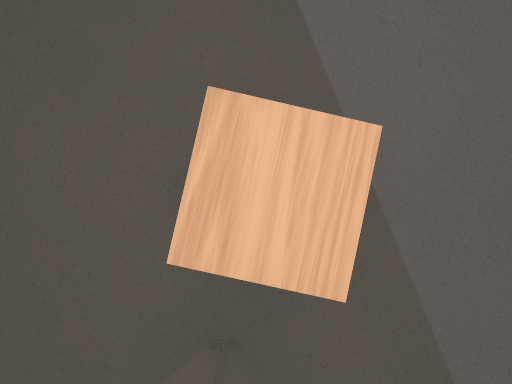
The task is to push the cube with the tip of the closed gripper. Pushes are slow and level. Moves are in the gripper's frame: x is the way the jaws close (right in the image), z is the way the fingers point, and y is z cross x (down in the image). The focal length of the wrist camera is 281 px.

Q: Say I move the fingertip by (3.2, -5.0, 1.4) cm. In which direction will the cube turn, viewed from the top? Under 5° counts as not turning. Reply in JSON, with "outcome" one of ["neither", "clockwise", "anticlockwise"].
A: {"outcome": "anticlockwise"}
